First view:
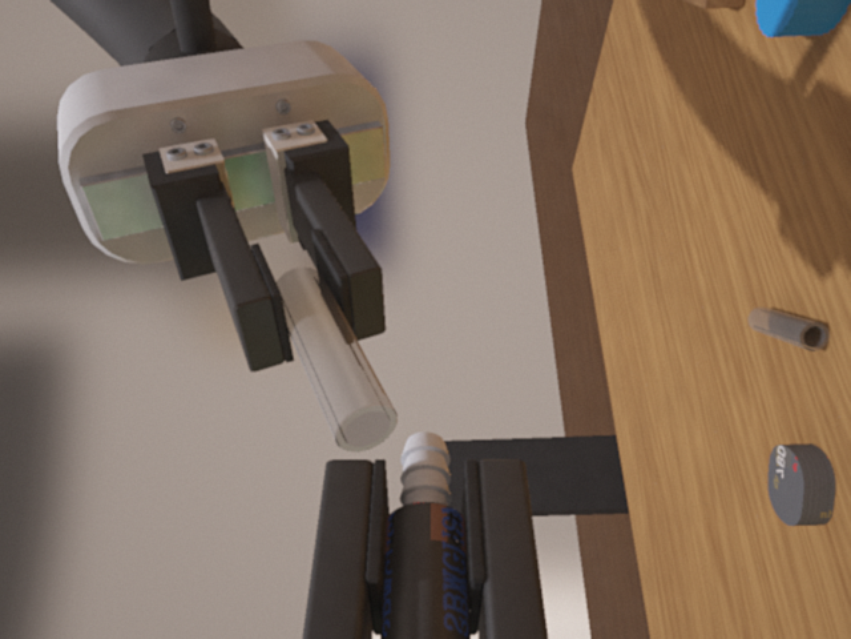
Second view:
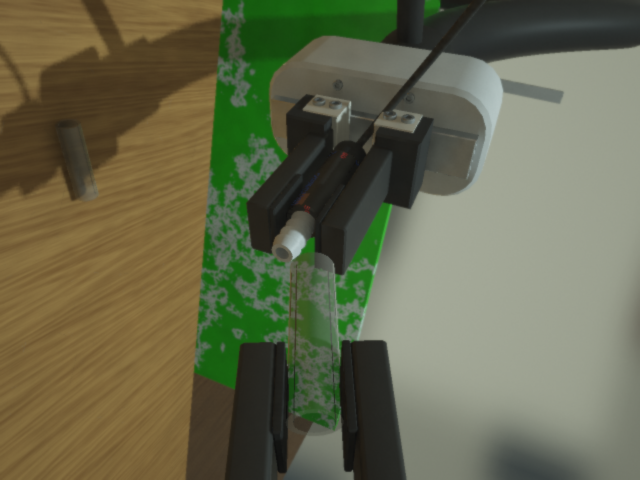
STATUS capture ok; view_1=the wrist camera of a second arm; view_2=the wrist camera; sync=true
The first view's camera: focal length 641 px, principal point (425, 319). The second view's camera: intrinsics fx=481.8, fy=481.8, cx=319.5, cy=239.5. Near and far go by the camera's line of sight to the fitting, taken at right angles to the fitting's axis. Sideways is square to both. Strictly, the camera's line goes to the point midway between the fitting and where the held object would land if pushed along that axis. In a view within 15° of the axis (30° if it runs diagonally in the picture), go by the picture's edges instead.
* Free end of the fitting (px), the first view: (425, 443)
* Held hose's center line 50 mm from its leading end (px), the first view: (303, 297)
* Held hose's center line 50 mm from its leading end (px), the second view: (314, 409)
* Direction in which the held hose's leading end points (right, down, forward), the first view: [0.41, 0.60, -0.69]
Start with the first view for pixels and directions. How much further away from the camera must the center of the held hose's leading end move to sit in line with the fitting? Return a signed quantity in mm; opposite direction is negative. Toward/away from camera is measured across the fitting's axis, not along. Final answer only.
0.3
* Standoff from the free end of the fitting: 3.0 mm
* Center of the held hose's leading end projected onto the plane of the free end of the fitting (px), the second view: (315, 261)
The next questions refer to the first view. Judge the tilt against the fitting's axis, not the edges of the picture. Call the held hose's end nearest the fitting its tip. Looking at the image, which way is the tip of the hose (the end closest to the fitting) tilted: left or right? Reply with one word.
right
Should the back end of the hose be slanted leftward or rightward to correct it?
It should be slanted rightward.
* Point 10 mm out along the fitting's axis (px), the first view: (425, 406)
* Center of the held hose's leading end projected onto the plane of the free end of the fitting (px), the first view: (366, 440)
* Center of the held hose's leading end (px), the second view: (312, 267)
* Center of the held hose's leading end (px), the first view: (367, 429)
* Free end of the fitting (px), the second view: (282, 253)
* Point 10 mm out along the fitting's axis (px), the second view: (268, 272)
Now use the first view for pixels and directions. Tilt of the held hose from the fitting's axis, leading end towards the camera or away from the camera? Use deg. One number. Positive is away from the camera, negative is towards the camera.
-4
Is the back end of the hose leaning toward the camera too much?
No
